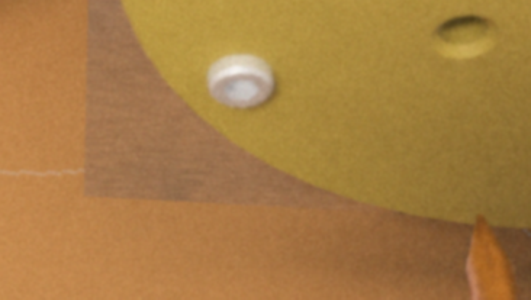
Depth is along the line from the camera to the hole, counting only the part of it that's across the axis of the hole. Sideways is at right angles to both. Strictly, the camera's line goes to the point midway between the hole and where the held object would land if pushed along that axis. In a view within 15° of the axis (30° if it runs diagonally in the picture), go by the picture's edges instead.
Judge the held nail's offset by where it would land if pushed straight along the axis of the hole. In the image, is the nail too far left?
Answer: Yes
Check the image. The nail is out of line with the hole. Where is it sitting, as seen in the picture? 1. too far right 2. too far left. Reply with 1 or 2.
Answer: 2
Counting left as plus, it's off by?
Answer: 2.4 mm
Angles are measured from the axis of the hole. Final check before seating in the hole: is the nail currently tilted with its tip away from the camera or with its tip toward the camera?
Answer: It is tilted with its tip 8° away from the camera.
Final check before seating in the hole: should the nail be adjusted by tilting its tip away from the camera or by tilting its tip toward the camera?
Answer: It should be adjusted by tilting its tip 8° toward the camera.
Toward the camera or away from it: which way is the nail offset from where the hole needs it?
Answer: Away
